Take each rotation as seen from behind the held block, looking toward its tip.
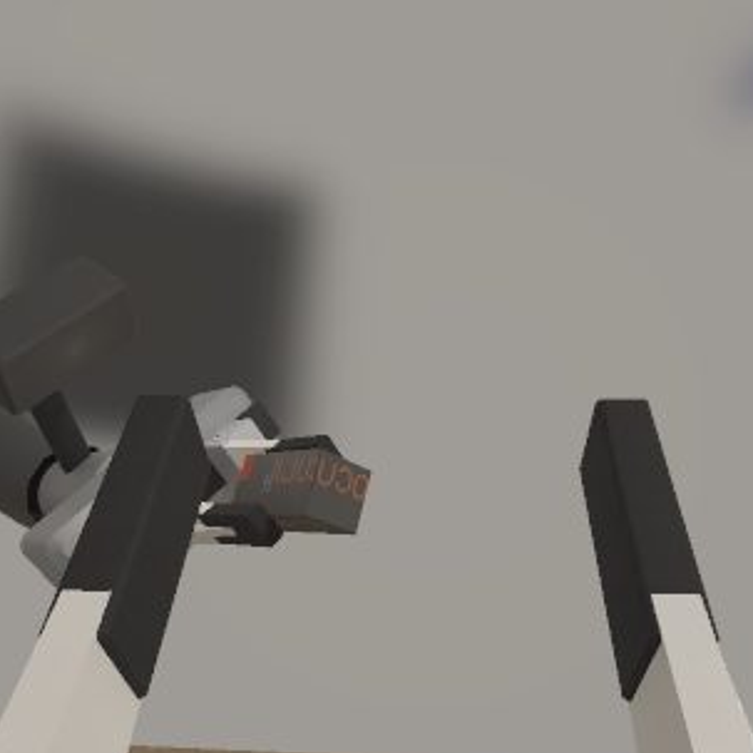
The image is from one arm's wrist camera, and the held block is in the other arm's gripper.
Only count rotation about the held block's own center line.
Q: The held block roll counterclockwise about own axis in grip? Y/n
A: No
